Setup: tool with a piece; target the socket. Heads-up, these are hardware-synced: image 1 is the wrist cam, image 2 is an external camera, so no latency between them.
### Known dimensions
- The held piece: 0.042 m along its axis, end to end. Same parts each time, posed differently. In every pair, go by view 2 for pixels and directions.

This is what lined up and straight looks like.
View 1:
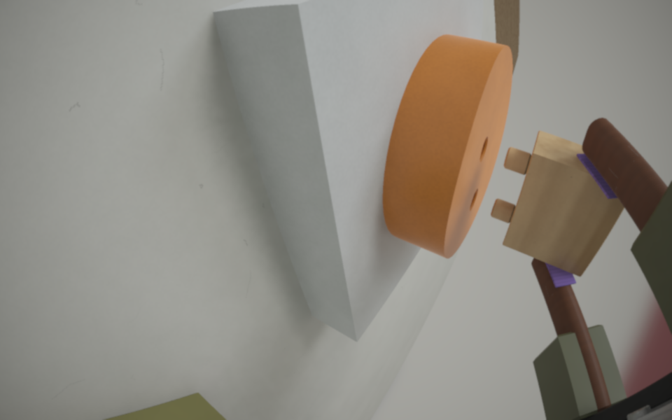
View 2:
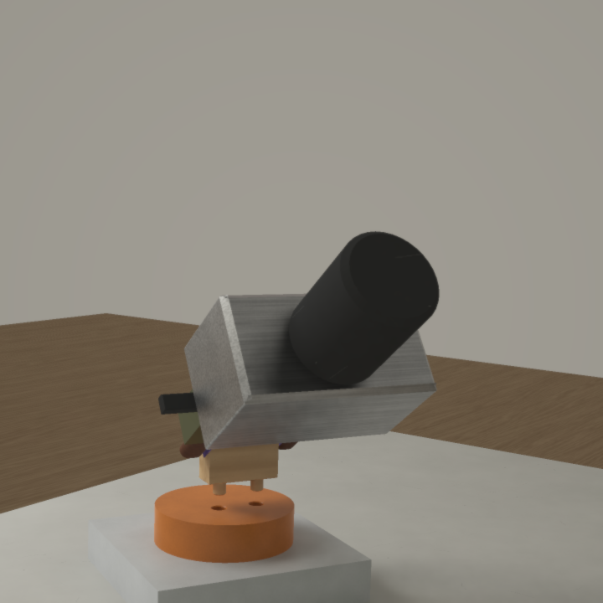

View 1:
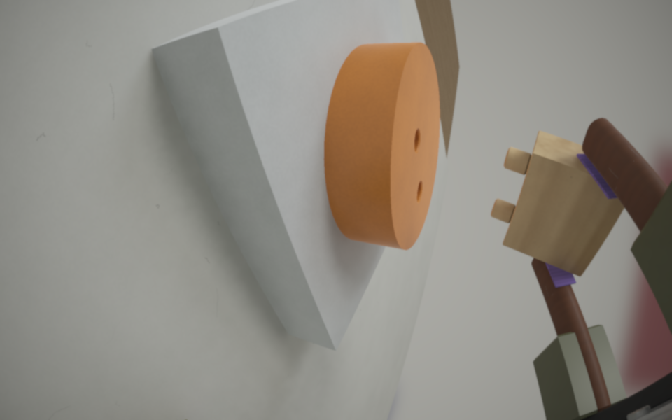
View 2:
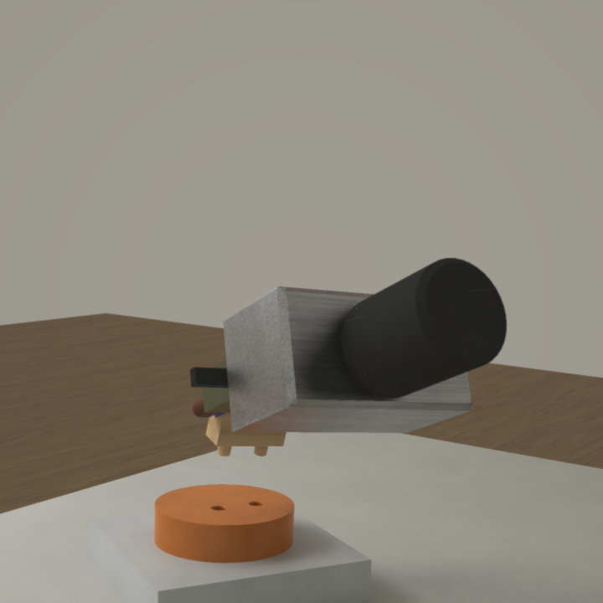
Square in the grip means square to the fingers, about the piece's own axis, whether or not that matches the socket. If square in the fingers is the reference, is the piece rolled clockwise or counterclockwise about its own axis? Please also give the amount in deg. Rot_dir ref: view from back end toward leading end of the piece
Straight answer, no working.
0°
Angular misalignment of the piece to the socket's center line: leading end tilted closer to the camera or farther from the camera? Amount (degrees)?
8° farther
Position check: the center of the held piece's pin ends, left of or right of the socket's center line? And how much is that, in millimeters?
1.5 mm right
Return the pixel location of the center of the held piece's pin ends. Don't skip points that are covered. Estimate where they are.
(241, 454)
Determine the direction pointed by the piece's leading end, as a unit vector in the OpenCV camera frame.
[-0.21, 0.95, 0.24]

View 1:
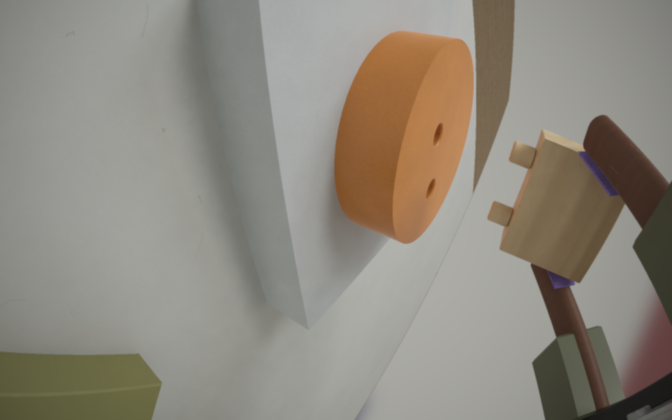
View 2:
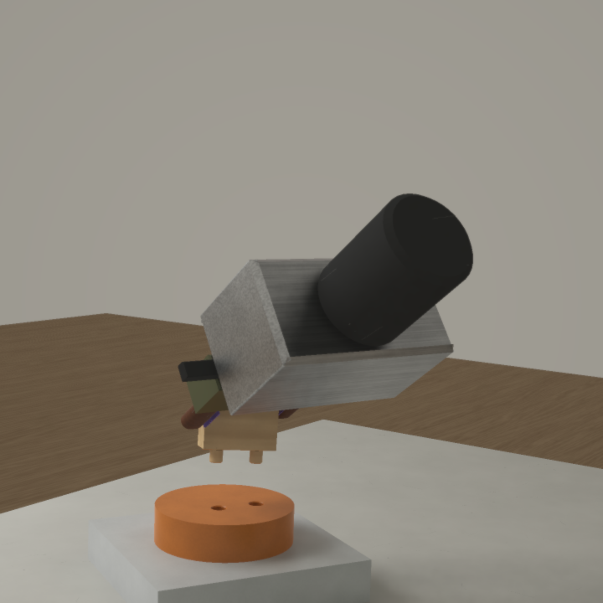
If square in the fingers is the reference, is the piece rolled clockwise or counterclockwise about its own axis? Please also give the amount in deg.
18° clockwise
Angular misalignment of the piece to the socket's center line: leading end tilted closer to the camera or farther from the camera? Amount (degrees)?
6° closer
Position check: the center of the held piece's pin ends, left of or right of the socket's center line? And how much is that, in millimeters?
1.8 mm left
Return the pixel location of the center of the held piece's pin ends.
(235, 462)
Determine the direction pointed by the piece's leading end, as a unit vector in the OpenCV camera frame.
[-0.07, 1.00, 0.00]

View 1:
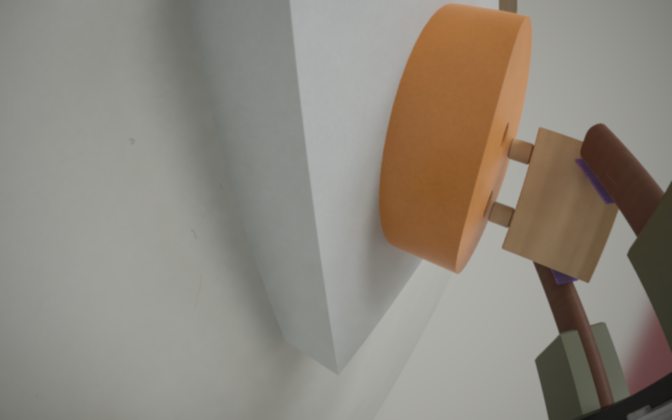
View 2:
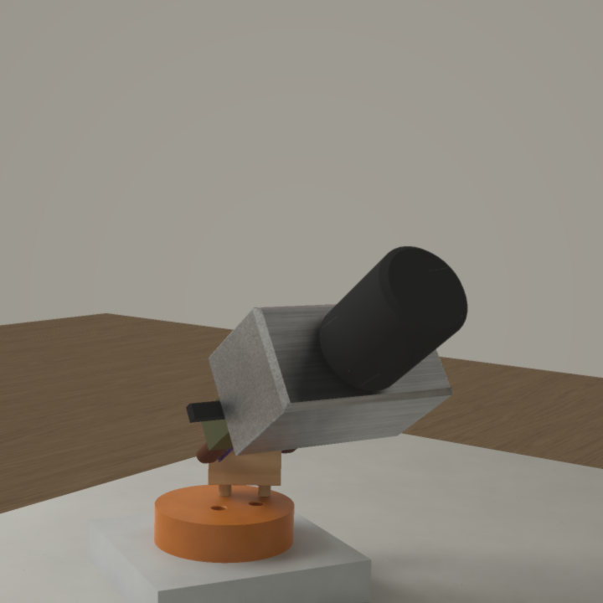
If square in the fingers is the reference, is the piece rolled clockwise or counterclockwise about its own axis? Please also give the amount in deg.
32° clockwise
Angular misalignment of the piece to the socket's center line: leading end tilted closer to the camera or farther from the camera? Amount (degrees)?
0°
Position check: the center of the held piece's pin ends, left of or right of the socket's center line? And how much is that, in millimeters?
3.8 mm right
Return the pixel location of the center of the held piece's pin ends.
(244, 495)
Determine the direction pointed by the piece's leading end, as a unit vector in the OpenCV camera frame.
[-0.02, 0.99, 0.10]
